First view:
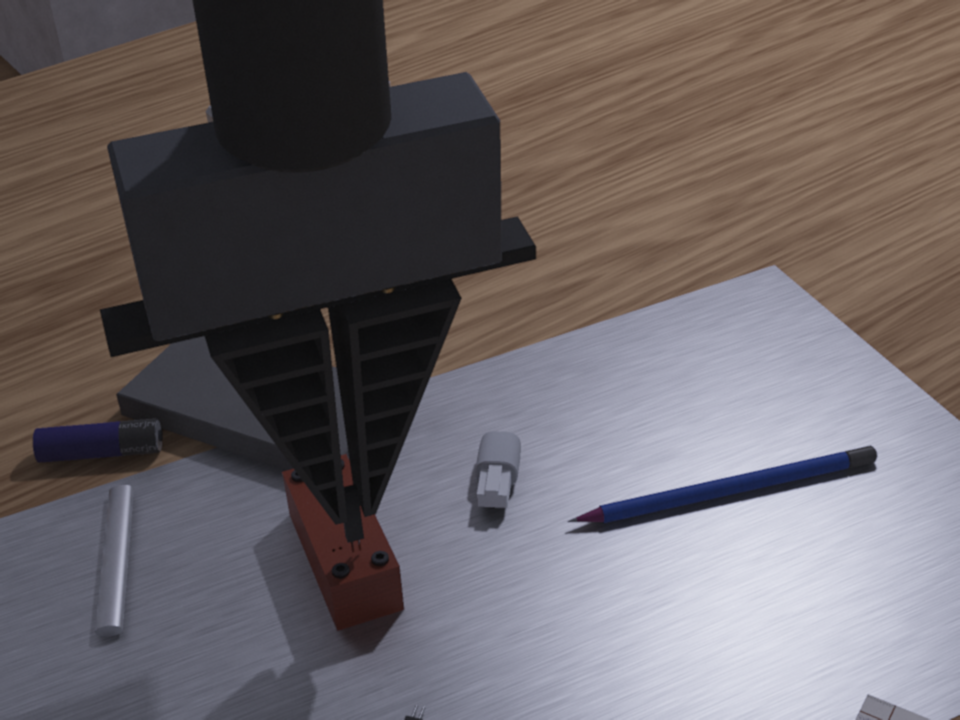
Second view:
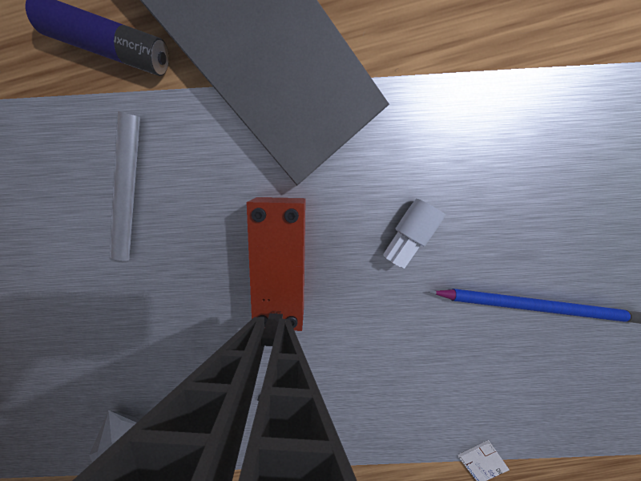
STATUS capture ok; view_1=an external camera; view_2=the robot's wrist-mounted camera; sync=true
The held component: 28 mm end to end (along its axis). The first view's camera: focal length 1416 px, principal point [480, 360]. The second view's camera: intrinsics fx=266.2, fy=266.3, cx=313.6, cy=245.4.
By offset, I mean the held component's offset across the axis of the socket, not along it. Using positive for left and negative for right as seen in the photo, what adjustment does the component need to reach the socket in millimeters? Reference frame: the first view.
+6.8 mm
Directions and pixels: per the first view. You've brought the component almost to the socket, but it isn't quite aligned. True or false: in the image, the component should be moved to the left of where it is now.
True
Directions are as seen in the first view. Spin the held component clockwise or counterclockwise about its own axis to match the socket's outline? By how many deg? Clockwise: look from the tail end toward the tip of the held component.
Unclear from this view: somewhere between 20° clockwise and 14° counterclockwise. A closer look or another angle would help.
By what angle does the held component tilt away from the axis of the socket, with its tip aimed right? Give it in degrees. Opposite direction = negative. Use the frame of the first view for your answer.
0
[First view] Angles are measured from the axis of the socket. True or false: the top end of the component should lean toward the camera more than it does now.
True
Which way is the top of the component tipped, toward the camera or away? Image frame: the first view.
away
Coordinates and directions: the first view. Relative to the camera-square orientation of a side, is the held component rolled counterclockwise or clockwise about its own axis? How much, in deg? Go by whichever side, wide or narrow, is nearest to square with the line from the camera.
Hard to tell from this view: somewhere between 0° and 33° counterclockwise. I'd look again from closer, or from another side.
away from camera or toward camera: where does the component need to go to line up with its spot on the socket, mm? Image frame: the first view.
away from camera, 3.9 mm
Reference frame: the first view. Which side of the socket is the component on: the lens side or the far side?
the lens side
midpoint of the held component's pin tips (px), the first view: [356, 550]
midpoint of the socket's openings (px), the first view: [337, 549]
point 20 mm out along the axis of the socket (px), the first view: [331, 508]
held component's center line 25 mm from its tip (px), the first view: [348, 495]
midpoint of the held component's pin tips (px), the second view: [277, 311]
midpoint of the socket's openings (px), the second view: [265, 300]
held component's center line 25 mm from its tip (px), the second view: [270, 338]
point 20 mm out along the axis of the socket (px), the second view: [257, 322]
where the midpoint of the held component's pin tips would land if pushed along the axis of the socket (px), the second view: [278, 309]
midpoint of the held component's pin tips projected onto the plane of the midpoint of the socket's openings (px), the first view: [357, 554]
